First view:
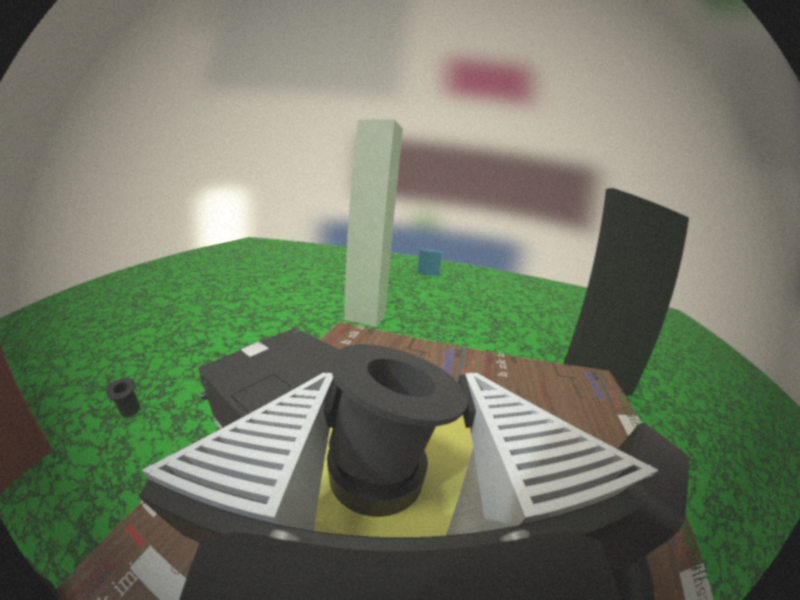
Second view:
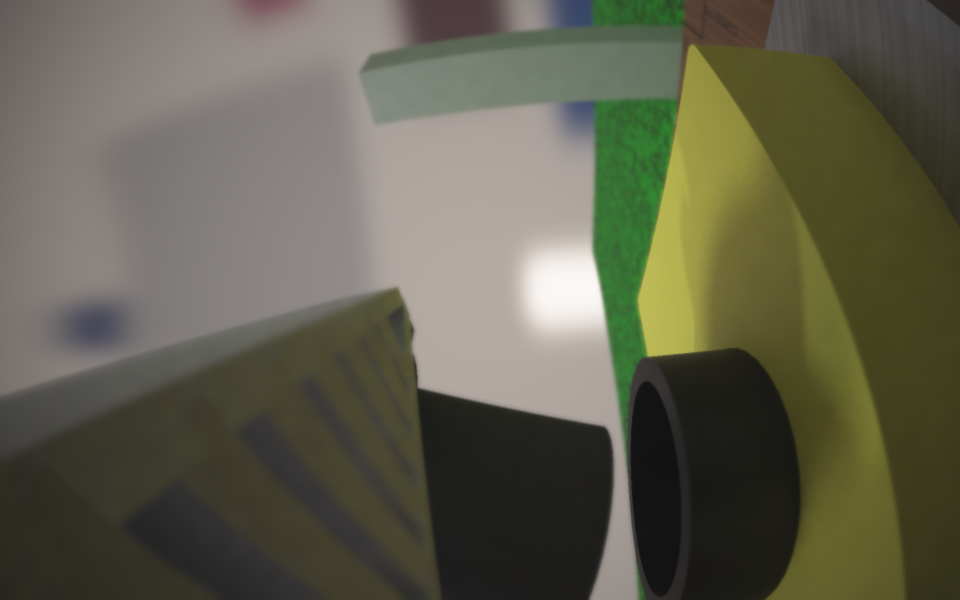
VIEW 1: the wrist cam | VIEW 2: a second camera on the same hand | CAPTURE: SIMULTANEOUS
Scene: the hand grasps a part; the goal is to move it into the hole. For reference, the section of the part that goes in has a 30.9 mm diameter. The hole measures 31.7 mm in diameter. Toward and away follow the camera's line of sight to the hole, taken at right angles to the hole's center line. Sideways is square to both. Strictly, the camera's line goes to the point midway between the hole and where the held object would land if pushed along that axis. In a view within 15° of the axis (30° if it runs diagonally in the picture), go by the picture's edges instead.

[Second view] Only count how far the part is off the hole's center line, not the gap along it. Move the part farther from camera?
Yes
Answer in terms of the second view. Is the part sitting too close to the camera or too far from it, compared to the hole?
Too close
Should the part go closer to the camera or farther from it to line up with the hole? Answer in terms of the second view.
Farther
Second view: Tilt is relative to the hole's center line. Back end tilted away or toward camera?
toward
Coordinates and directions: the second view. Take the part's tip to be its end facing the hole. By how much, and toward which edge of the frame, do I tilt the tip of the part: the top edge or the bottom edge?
13° toward the top edge
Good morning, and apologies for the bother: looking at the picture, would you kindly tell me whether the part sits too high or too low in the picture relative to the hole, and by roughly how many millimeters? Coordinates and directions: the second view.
Too low, by 5 mm
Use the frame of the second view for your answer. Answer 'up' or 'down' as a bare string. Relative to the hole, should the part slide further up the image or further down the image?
up
